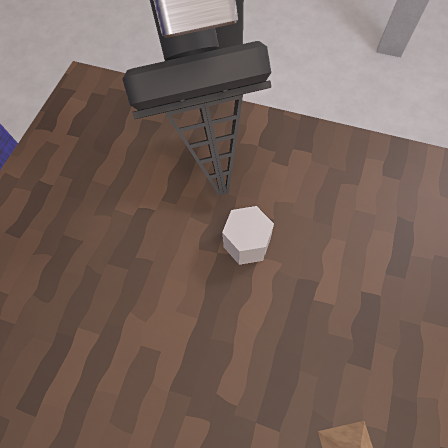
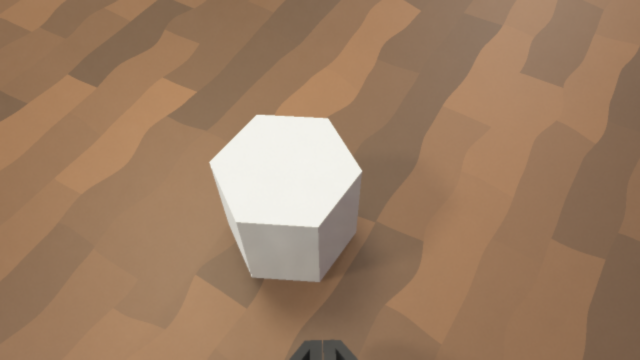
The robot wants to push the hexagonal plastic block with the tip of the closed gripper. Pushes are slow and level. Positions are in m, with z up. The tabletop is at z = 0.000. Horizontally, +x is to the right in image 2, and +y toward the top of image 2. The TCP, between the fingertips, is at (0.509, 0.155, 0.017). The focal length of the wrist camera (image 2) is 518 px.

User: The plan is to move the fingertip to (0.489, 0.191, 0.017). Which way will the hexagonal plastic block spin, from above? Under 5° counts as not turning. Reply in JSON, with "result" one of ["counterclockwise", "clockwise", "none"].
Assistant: {"result": "clockwise"}

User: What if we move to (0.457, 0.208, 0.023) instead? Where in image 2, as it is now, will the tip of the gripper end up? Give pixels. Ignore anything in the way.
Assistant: (151, 167)

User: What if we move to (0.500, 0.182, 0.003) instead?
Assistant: (292, 271)

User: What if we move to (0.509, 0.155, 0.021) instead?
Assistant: (322, 344)
